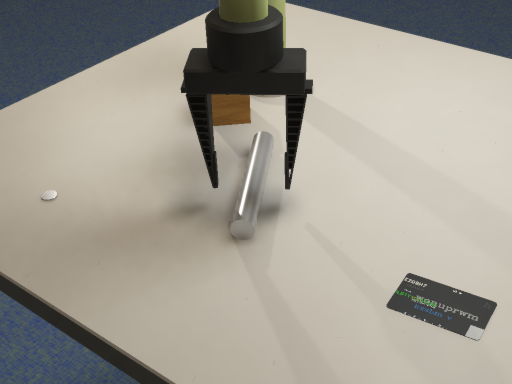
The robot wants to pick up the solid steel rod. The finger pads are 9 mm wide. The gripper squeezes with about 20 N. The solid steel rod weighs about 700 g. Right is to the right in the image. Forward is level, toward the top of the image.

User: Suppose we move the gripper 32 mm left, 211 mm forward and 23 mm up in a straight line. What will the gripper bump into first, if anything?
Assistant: Nothing
